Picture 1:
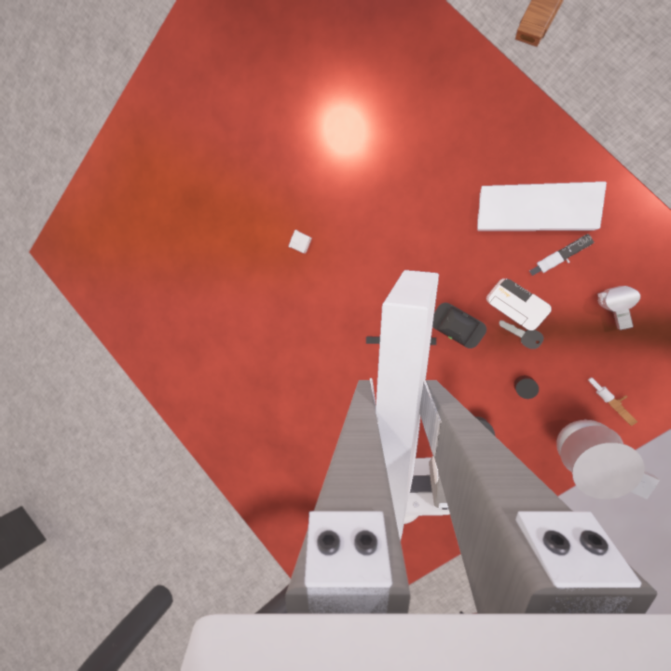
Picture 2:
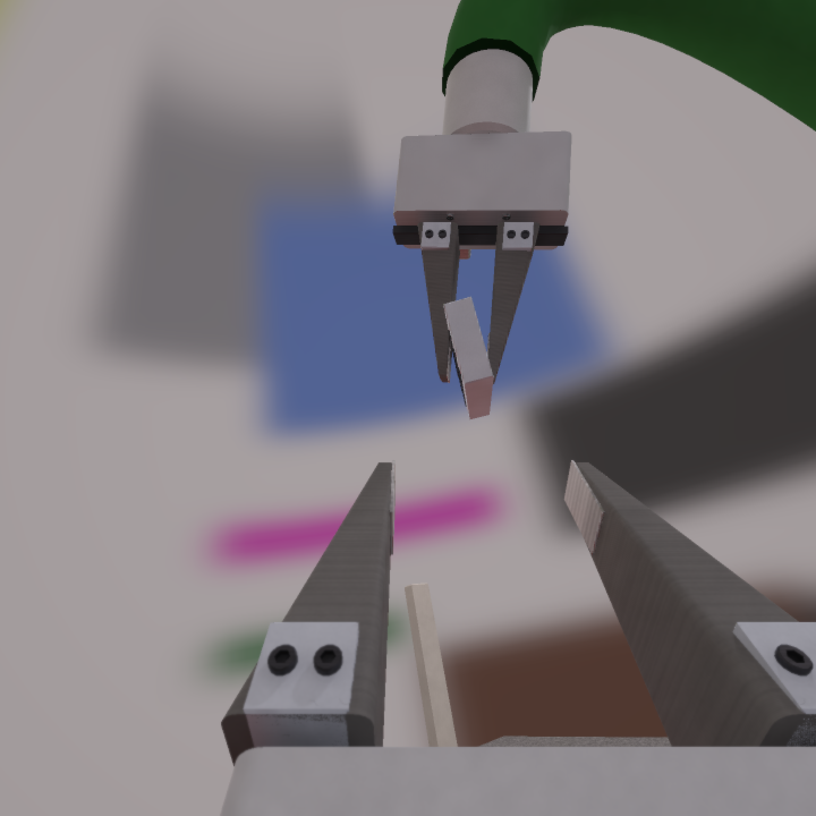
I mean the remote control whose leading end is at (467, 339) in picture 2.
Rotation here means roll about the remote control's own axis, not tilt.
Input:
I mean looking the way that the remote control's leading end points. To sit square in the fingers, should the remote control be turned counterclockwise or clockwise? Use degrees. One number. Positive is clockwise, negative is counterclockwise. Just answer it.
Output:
-18
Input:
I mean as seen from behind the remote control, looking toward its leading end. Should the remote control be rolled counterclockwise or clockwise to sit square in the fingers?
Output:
counterclockwise
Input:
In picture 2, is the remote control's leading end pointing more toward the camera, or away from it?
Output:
toward
